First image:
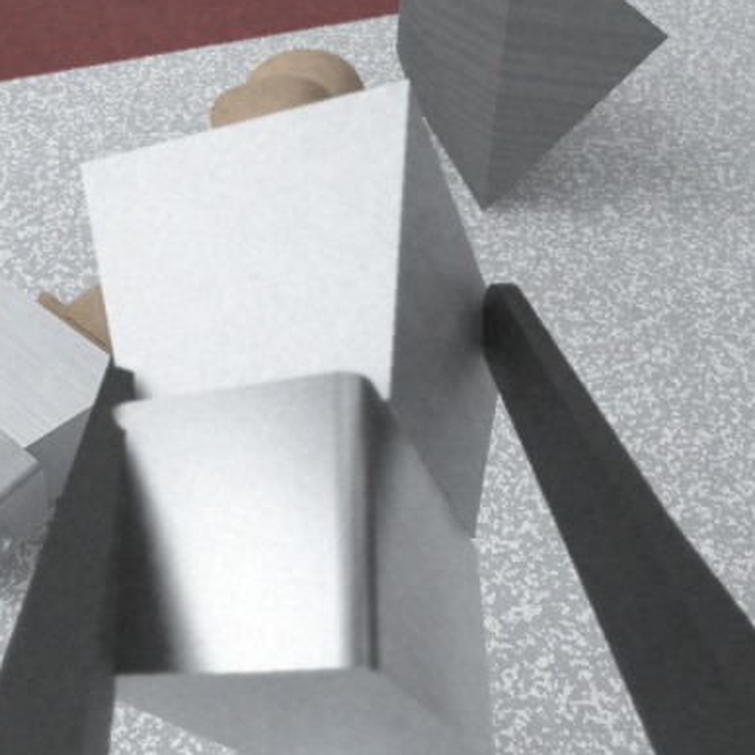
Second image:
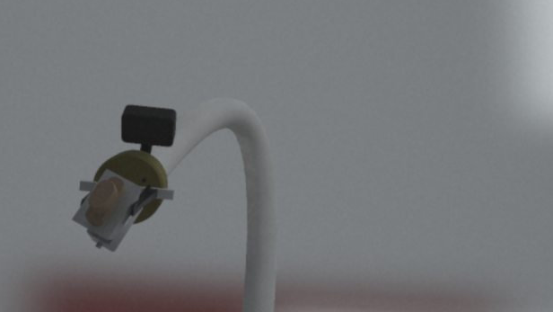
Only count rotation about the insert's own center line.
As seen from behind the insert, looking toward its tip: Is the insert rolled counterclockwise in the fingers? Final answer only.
yes

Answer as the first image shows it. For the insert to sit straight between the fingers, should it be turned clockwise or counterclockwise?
clockwise

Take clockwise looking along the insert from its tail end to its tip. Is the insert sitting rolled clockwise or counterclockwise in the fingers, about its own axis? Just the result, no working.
counterclockwise

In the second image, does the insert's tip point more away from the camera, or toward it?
toward

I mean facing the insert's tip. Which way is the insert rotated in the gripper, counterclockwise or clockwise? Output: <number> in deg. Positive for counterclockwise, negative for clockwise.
-24

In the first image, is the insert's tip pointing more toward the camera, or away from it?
away
